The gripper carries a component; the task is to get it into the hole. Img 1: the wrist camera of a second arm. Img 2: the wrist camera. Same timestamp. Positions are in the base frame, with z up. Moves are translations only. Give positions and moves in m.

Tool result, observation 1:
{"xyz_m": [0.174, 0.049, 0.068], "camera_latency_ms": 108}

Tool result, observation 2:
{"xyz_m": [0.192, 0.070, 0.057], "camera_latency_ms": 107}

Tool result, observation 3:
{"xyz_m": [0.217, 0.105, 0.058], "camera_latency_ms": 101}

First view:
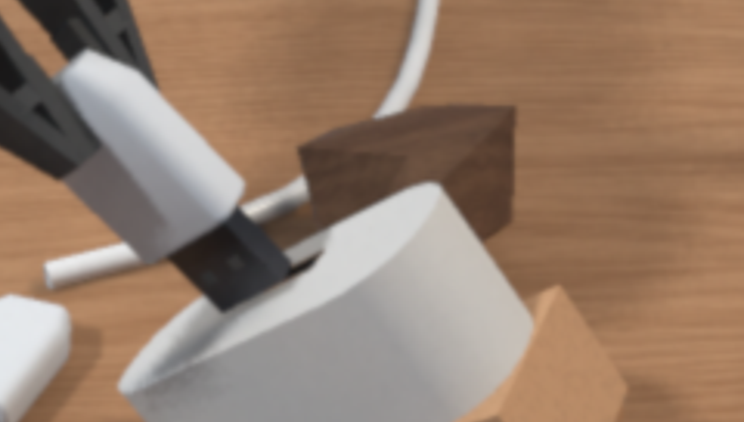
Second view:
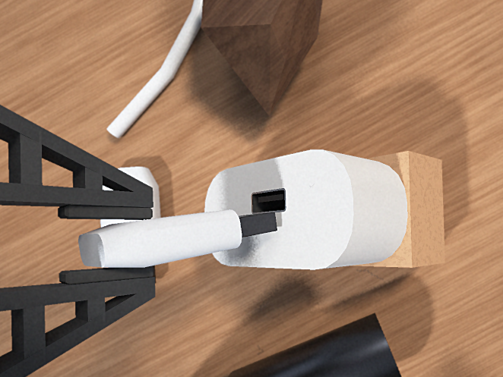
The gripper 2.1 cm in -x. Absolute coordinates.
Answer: [0.196, 0.105, 0.058]
